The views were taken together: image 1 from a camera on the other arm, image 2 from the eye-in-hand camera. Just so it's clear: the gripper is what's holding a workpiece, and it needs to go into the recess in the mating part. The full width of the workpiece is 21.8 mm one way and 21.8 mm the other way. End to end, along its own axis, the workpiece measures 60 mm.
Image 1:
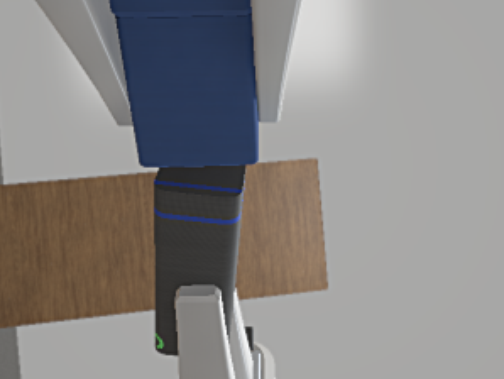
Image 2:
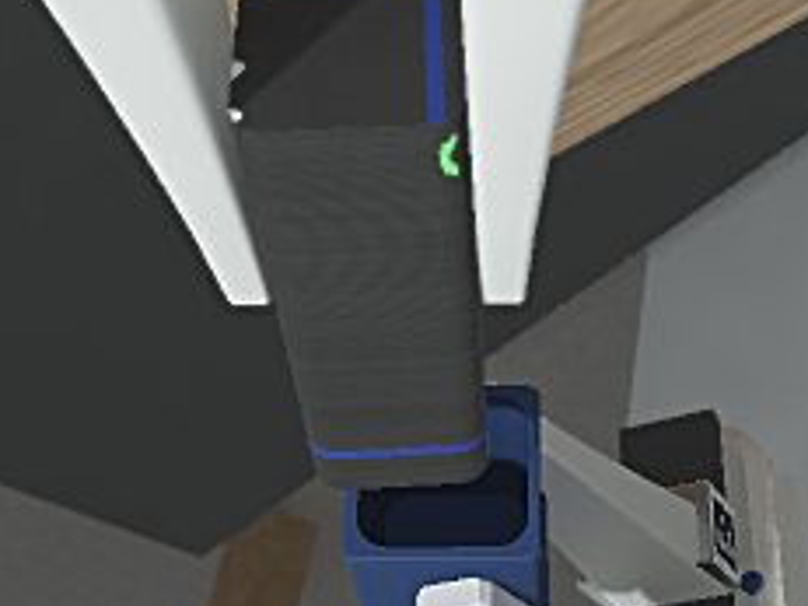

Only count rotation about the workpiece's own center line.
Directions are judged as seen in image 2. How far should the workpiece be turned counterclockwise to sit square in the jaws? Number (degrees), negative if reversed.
-3
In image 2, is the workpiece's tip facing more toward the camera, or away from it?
away
